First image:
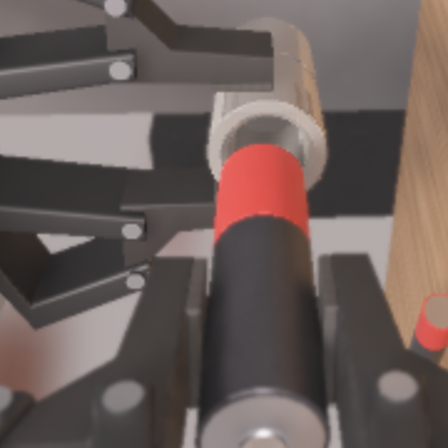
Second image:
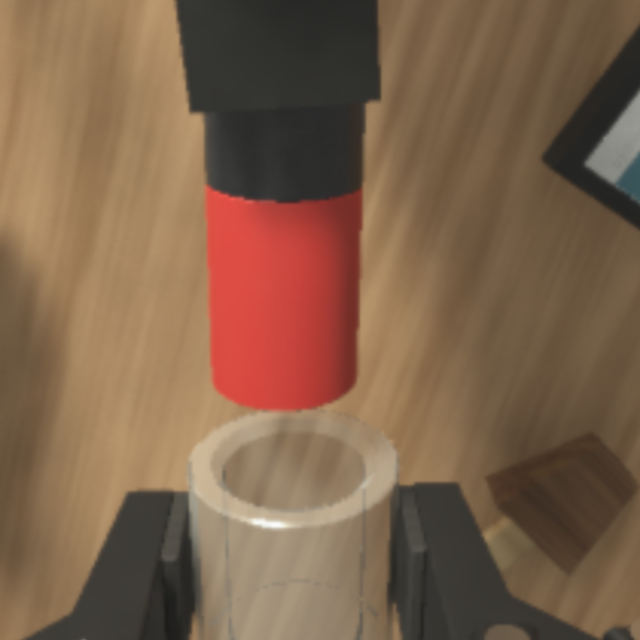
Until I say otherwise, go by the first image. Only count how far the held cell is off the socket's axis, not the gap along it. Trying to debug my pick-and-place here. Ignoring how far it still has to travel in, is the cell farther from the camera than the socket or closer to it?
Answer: Closer
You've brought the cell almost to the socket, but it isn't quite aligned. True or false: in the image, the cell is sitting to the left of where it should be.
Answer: True
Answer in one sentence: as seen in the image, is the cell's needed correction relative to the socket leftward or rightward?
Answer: Its needed correction is rightward.
